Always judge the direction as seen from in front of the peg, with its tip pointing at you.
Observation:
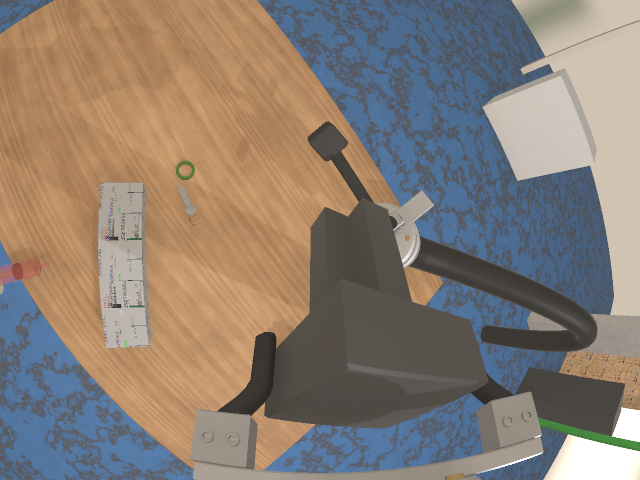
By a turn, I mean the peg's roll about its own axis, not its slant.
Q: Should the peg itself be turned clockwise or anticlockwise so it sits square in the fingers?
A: Clockwise

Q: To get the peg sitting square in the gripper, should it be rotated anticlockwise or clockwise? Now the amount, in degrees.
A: 28 degrees clockwise
